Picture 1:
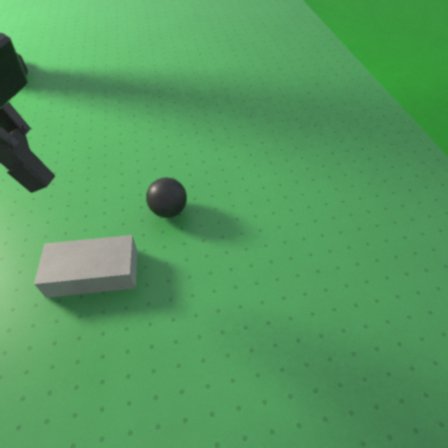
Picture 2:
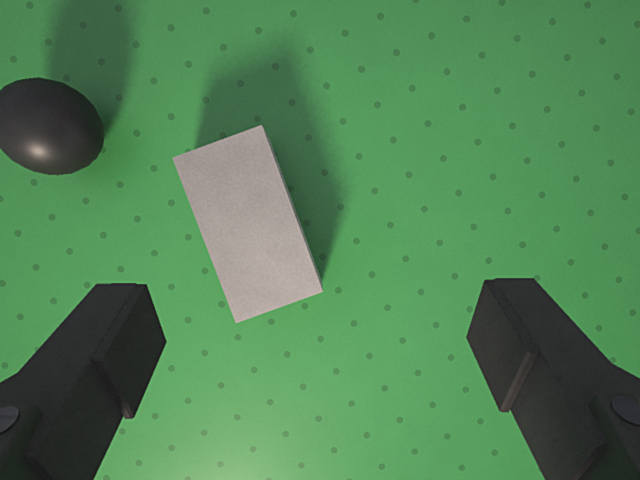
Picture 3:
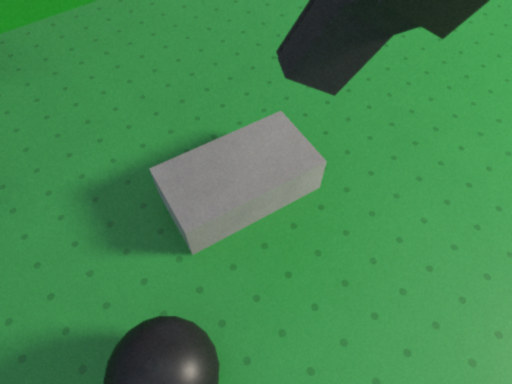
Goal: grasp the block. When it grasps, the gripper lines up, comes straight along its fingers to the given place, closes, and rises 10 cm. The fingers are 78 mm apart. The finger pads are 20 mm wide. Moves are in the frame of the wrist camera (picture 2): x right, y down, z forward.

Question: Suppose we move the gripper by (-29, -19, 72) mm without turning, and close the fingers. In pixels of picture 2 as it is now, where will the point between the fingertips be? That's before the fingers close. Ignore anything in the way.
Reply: (252, 238)

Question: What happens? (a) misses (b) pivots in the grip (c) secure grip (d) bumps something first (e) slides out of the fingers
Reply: c

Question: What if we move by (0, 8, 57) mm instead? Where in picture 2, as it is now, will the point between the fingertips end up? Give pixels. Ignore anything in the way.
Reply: (318, 303)

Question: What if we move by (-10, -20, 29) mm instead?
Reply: (288, 233)

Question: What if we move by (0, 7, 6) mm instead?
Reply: (316, 334)

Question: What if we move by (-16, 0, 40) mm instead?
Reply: (272, 289)

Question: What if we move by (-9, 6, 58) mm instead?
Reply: (295, 298)

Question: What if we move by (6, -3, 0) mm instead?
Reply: (340, 298)

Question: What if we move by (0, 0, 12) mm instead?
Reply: (318, 303)

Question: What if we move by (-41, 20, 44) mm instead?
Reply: (207, 343)
